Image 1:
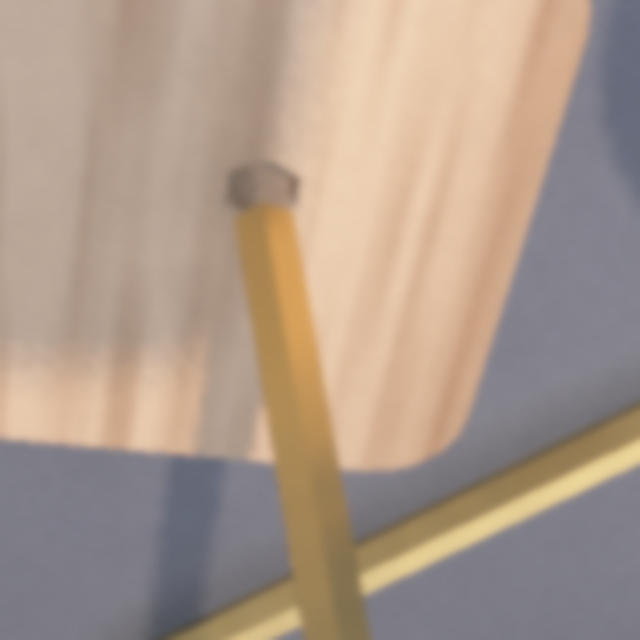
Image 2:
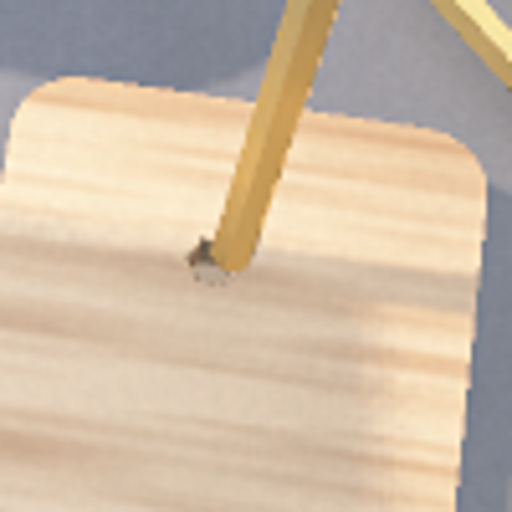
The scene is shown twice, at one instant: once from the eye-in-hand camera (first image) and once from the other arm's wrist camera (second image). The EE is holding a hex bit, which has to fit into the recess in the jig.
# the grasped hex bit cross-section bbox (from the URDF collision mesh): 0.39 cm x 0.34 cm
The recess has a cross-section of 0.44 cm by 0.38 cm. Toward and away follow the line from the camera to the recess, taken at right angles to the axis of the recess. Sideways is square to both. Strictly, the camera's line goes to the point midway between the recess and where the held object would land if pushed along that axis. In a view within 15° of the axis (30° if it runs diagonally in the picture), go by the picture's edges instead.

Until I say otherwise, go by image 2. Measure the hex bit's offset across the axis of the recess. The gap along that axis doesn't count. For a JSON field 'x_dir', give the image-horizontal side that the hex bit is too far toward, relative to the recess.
right
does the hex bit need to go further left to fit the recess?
yes
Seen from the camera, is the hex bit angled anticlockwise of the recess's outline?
Yes
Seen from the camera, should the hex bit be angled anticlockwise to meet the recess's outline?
No
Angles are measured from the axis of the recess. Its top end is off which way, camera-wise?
Away from the camera.
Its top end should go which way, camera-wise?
Toward the camera.
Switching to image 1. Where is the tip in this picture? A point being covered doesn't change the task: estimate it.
(264, 224)
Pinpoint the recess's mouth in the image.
(263, 192)
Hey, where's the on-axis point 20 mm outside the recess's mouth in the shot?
(278, 457)
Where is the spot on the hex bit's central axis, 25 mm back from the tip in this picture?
(324, 565)
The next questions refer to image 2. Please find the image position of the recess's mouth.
(214, 260)
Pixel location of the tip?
(231, 254)
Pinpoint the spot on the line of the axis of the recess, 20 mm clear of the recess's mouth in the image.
(254, 147)
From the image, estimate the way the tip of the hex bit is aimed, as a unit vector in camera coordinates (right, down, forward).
[0.01, 0.37, 0.93]
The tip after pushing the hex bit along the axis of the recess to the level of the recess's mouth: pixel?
(229, 260)
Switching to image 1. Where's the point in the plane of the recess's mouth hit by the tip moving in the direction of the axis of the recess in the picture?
(263, 209)
